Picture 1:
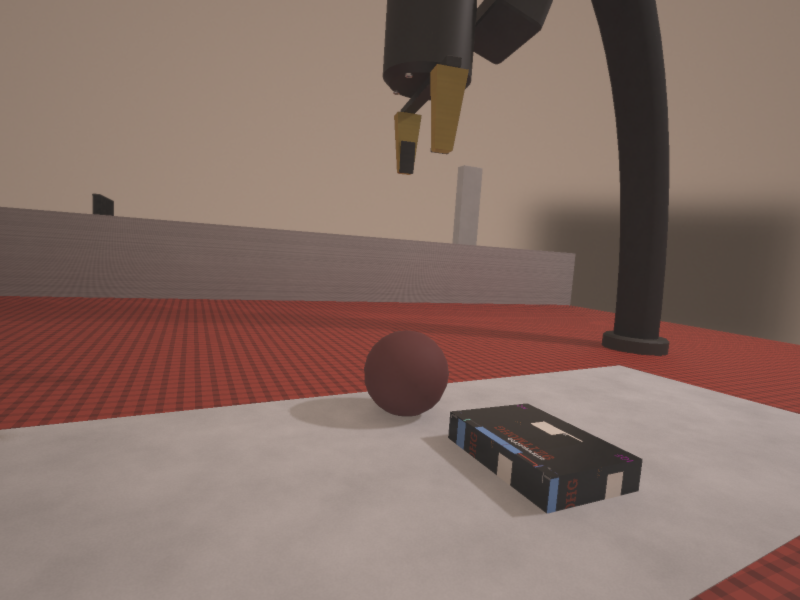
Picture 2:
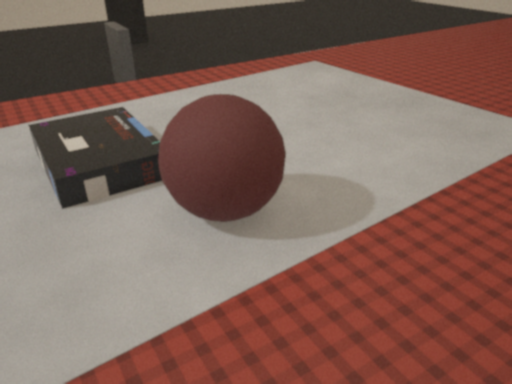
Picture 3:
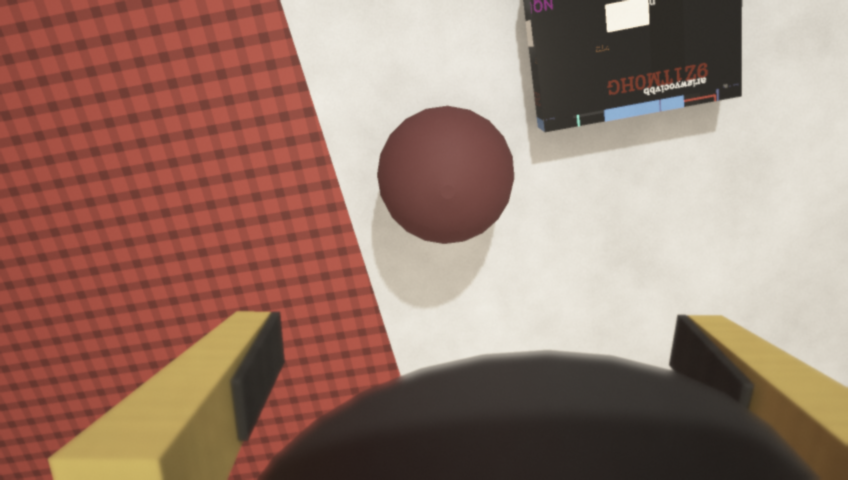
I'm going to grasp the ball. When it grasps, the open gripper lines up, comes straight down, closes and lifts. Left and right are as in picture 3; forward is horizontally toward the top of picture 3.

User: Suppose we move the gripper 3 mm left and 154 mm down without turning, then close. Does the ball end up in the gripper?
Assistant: Yes.

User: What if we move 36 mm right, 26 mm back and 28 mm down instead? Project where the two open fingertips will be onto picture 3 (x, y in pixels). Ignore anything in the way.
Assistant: [455, 371] and [750, 374]

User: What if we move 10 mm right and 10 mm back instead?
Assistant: [333, 380] and [711, 383]

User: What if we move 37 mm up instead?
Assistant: [215, 468] and [786, 474]

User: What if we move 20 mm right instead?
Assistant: [382, 337] and [772, 339]

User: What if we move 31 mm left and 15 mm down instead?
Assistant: [165, 303] and [508, 305]

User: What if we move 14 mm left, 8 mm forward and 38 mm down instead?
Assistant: [262, 238] and [559, 240]

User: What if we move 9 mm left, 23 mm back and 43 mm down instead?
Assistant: [294, 334] and [565, 336]

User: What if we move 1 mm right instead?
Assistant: [288, 336] and [676, 339]
